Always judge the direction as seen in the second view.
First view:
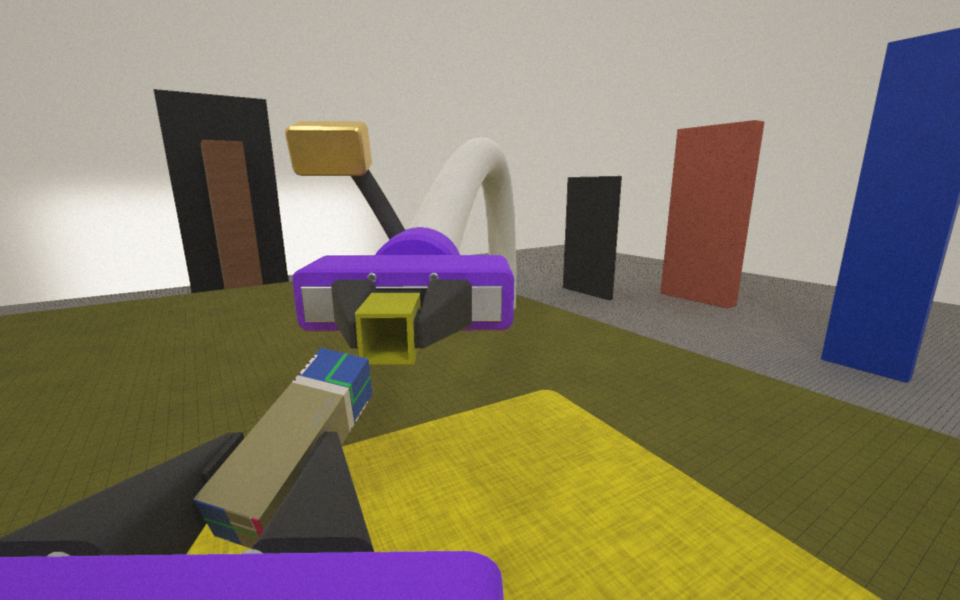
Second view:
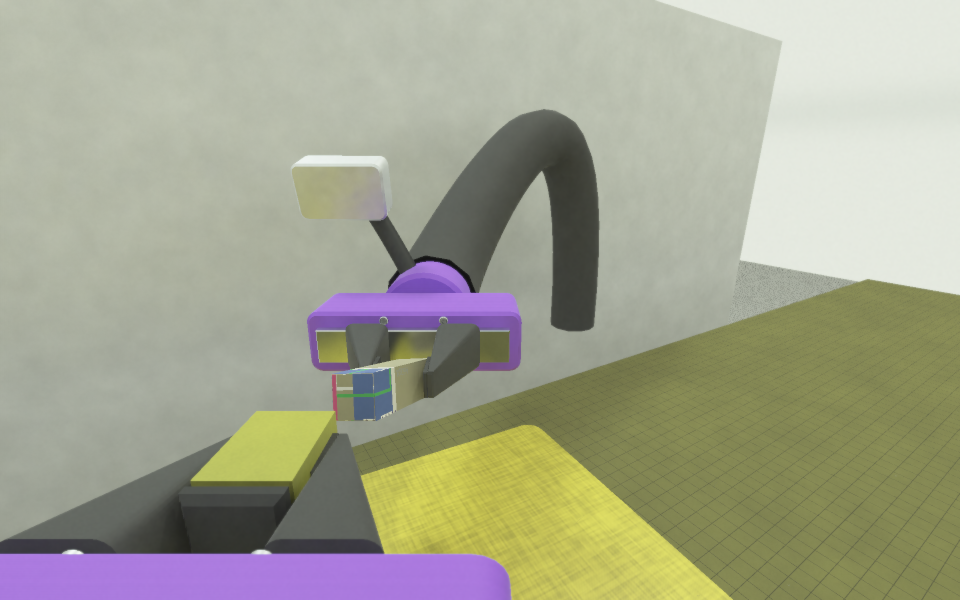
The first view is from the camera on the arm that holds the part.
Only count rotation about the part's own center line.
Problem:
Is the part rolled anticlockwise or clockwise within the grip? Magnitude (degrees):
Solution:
4 deg anticlockwise
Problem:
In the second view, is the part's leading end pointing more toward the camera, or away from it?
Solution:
Toward
